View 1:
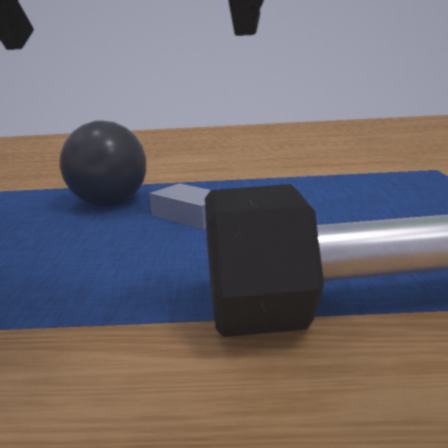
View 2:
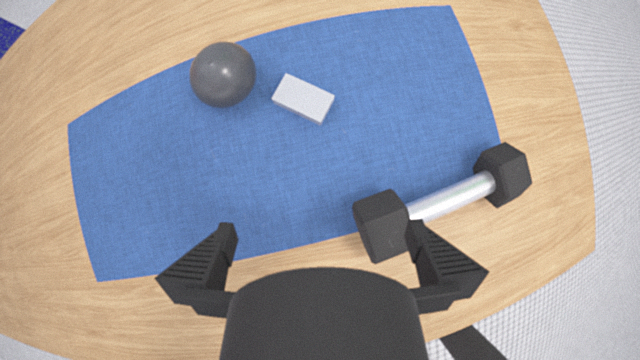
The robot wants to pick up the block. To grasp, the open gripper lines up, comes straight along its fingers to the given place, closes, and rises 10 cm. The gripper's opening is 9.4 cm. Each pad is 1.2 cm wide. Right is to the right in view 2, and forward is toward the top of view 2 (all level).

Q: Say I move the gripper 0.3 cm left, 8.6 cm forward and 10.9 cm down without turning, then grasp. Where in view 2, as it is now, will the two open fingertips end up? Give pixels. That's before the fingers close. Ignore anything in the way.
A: (268, 119) and (365, 117)

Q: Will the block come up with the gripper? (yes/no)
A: no

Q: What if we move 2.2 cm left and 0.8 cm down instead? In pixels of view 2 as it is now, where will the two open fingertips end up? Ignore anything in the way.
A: (206, 227) and (365, 226)

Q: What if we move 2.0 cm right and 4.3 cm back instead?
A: (274, 303) and (431, 295)

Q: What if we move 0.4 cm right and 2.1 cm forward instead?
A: (243, 193) and (414, 190)

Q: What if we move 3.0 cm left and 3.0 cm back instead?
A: (193, 277) and (350, 281)
